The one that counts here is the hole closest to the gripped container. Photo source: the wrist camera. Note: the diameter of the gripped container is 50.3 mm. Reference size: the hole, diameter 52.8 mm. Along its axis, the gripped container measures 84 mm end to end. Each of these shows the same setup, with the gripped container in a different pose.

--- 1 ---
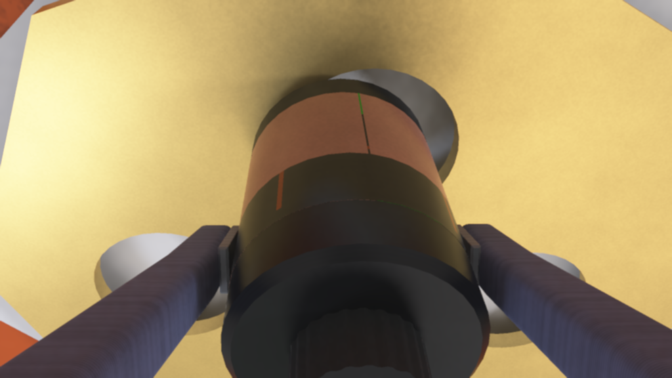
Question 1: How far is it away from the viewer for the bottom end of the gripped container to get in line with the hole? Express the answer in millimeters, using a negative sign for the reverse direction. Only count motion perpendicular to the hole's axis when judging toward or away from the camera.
1
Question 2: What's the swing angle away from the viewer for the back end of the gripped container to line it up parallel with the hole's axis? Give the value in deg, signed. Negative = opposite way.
3

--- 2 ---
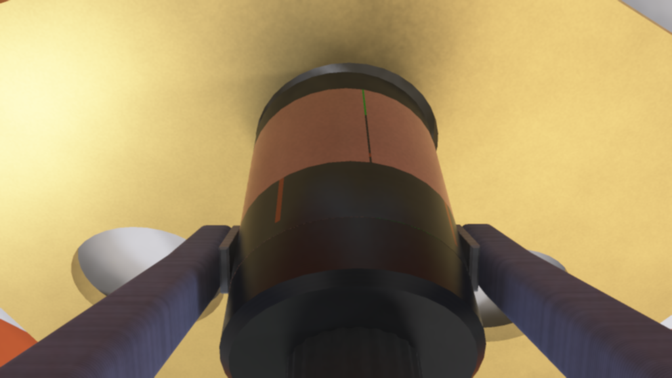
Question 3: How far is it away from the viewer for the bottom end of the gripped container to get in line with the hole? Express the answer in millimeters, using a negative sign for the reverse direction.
0
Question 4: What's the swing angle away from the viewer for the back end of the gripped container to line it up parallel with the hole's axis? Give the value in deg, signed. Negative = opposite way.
0

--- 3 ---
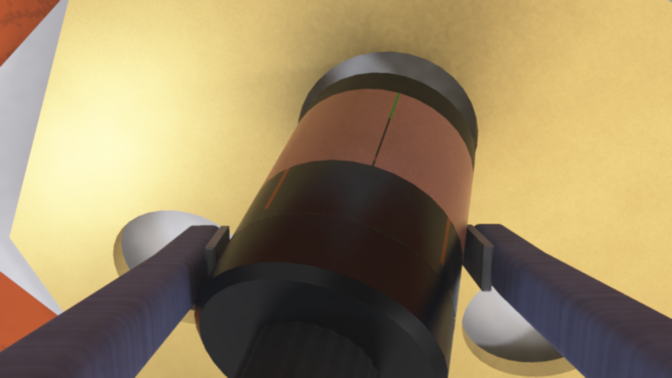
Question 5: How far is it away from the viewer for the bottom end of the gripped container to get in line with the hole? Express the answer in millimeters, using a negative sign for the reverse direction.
-1
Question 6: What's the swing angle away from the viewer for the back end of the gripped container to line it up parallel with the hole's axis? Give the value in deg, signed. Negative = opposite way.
-8

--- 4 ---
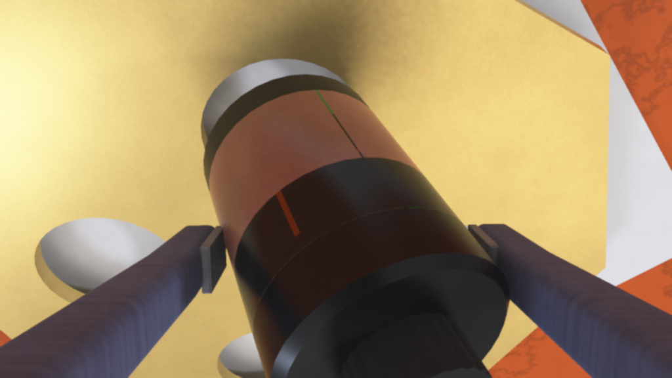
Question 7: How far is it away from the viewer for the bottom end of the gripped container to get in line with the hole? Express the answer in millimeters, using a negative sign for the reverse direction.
7

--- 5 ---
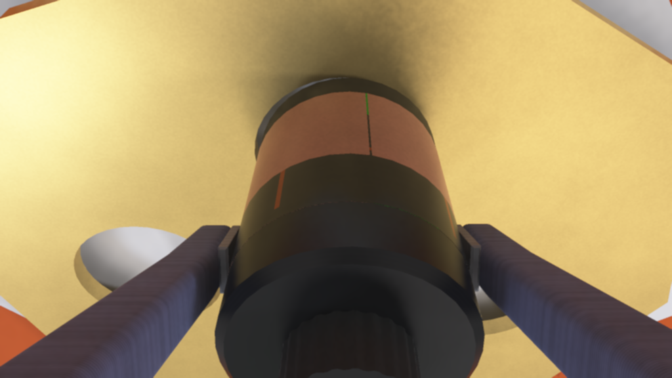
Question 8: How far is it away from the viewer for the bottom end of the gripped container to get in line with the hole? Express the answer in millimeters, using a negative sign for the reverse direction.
2
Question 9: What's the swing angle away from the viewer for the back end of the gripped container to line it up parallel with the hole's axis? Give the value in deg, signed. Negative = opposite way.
7

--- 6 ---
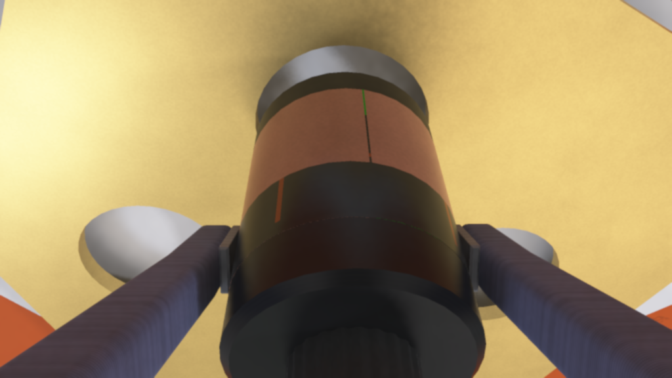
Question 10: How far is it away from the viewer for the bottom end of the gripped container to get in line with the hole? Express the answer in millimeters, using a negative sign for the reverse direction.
0
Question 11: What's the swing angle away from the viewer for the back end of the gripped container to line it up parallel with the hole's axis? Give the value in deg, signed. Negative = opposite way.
0

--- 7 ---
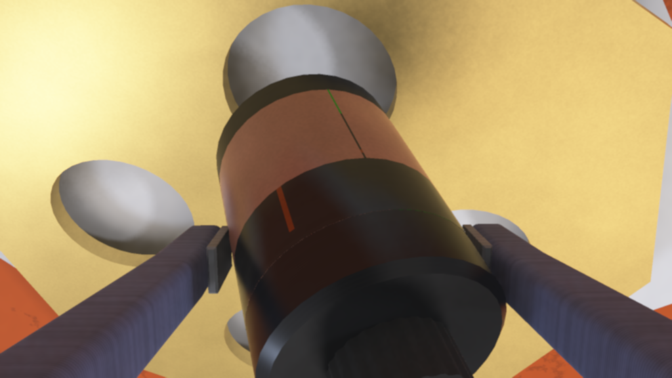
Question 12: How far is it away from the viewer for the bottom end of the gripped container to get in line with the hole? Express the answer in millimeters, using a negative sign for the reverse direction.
-9
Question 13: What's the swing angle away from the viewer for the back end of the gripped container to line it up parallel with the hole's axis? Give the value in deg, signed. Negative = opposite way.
4

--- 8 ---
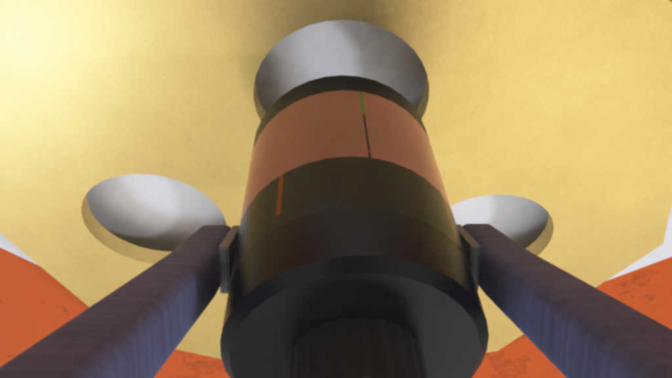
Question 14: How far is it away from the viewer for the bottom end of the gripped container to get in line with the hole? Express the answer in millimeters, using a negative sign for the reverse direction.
-7
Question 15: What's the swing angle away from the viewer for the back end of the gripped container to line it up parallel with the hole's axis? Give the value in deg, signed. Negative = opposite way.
10
